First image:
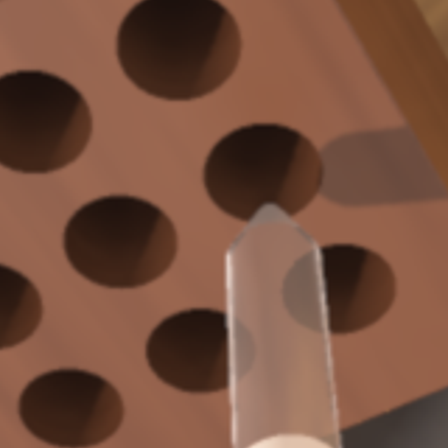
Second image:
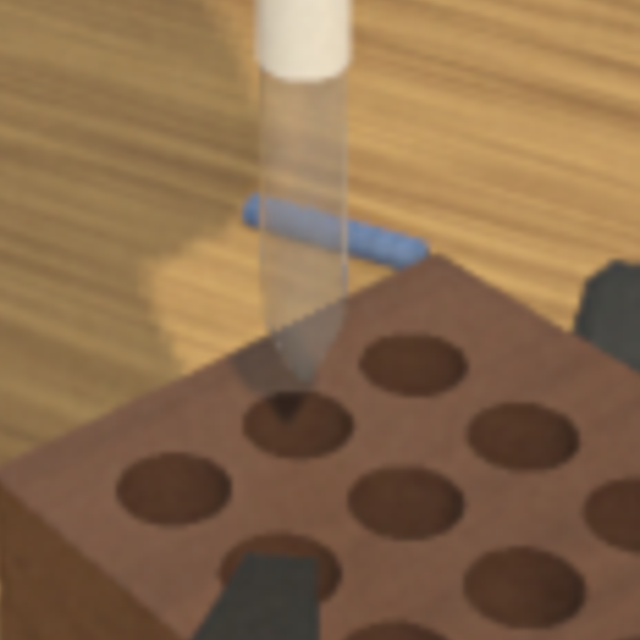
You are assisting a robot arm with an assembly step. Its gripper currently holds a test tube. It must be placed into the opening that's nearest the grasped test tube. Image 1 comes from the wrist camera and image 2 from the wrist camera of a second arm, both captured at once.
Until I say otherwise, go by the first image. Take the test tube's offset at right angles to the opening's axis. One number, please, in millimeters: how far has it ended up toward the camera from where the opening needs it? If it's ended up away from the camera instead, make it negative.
-0.6 mm
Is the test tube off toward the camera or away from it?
away
